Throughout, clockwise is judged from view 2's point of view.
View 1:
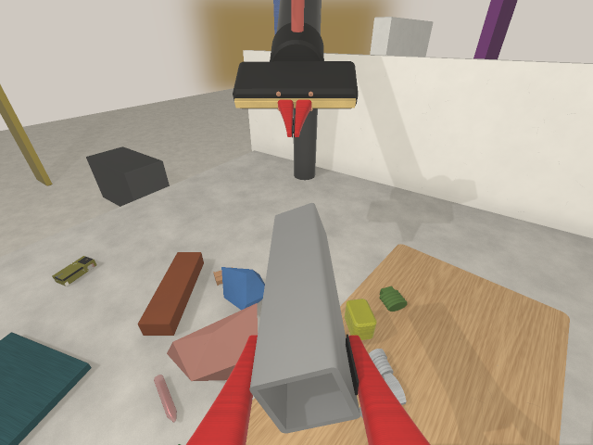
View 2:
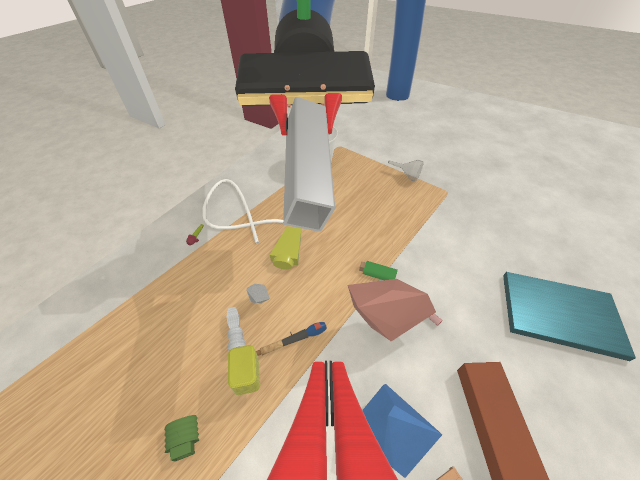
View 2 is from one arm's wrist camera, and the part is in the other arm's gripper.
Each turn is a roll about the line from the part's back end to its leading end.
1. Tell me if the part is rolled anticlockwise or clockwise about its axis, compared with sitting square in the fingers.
clockwise
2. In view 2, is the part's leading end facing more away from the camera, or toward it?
toward
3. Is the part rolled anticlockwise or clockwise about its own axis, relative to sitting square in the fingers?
clockwise
